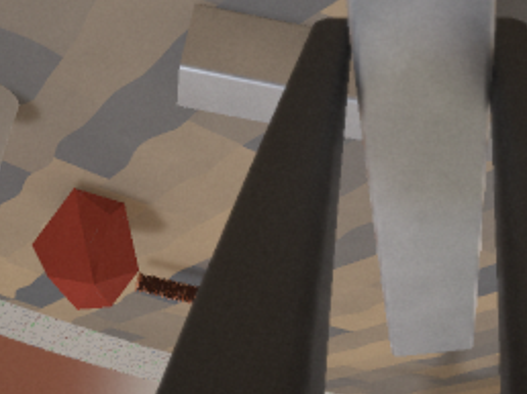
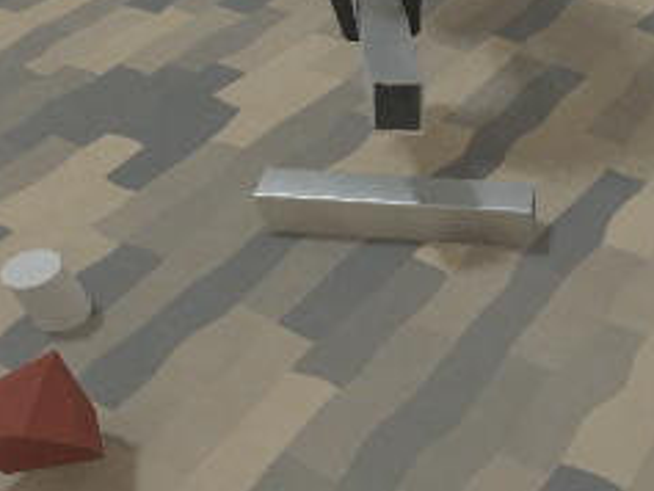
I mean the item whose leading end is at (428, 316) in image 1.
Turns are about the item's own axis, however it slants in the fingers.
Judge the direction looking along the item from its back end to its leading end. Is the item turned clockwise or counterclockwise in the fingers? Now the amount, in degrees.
counterclockwise, 7°
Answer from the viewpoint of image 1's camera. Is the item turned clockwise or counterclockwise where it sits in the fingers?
counterclockwise
